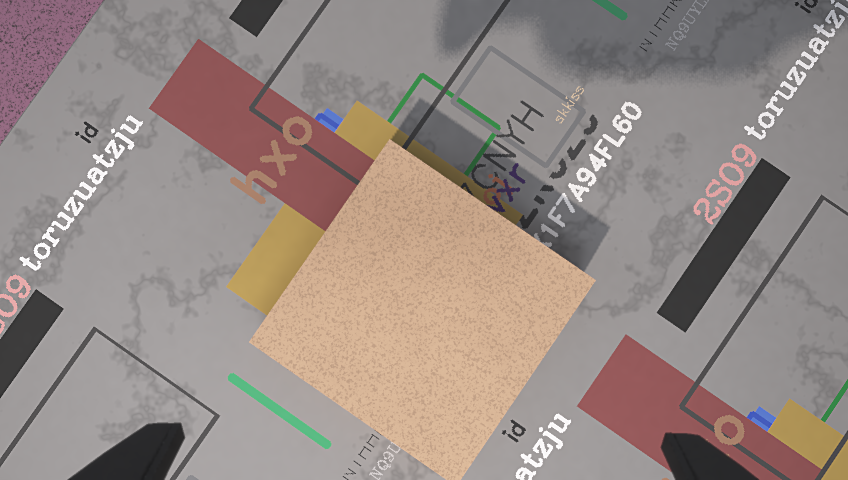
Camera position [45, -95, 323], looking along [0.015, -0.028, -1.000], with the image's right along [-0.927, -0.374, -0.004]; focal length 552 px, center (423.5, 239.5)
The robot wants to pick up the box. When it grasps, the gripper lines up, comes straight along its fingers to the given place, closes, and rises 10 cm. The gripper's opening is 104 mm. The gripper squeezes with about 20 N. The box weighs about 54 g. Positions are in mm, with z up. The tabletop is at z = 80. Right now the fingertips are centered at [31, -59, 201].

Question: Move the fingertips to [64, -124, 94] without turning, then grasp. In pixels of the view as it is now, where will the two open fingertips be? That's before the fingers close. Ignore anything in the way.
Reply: [284, 173] and [534, 178]

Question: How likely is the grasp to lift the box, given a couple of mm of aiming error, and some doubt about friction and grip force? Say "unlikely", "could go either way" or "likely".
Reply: unlikely

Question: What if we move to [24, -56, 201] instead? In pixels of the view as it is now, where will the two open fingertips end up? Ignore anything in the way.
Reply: [208, 451] and [687, 461]
